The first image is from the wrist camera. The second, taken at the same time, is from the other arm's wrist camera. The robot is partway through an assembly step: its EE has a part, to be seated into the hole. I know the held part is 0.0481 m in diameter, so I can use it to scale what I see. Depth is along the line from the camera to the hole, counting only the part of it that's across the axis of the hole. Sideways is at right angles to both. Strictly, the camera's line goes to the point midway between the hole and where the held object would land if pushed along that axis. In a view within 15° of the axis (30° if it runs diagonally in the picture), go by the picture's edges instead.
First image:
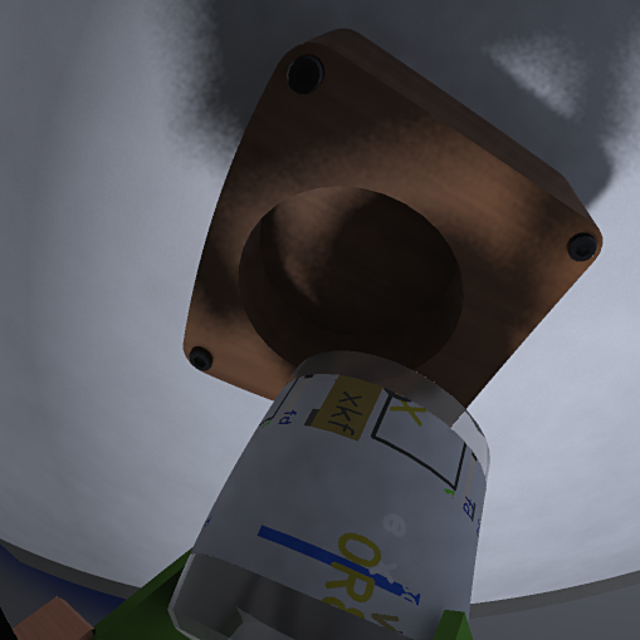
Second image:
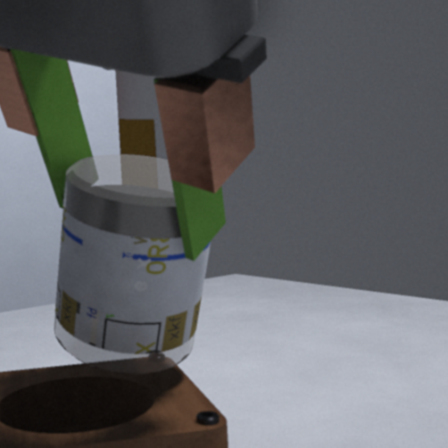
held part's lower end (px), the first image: [386, 432]
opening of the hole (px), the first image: [348, 299]
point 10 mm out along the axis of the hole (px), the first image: [343, 332]
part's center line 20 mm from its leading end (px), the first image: [358, 506]
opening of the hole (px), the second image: [75, 401]
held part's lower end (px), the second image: [123, 336]
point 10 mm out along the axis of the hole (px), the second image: [73, 369]
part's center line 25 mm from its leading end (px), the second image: [131, 270]
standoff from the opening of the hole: 14.6 mm
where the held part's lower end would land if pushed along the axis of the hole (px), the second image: [125, 378]
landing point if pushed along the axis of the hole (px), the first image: [385, 382]
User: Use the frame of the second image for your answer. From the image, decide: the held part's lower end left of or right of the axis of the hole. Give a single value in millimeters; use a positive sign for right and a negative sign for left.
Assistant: 17.0
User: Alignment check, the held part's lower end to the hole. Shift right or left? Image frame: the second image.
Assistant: left
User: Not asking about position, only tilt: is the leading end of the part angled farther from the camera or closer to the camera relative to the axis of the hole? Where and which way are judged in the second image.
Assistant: farther
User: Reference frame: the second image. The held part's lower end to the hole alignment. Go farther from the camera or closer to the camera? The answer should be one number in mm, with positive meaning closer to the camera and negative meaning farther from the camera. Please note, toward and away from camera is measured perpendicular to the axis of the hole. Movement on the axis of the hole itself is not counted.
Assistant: 19.6
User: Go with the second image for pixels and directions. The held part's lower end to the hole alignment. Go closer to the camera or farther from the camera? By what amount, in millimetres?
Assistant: 19.6 mm closer
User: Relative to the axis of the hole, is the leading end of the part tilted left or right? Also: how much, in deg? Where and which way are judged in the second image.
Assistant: 8.2° left
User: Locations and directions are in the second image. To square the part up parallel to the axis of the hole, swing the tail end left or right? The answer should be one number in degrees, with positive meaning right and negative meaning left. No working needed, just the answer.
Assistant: -8.2
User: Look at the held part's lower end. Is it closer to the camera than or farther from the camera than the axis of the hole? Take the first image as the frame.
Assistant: farther
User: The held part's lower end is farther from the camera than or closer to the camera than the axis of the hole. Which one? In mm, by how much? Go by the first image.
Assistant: 24.0 mm farther
